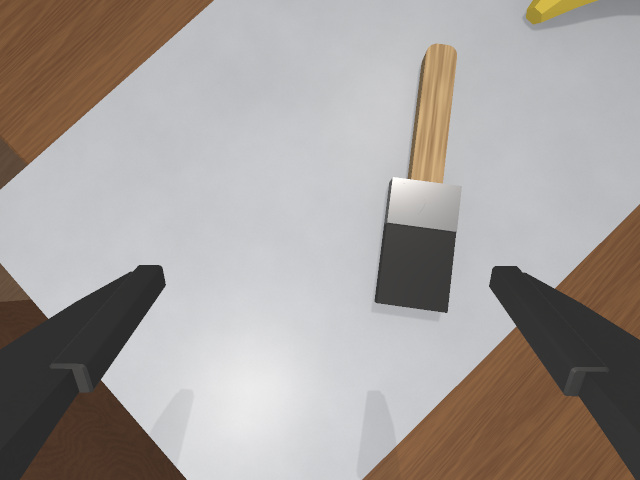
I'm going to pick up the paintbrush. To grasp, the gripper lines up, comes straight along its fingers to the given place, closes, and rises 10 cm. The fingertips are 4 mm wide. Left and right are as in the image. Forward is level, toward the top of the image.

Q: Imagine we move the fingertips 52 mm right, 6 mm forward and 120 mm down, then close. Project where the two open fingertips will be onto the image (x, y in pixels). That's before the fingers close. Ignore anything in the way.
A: (340, 266) and (497, 266)

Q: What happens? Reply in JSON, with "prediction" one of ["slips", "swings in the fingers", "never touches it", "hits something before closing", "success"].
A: {"prediction": "success"}
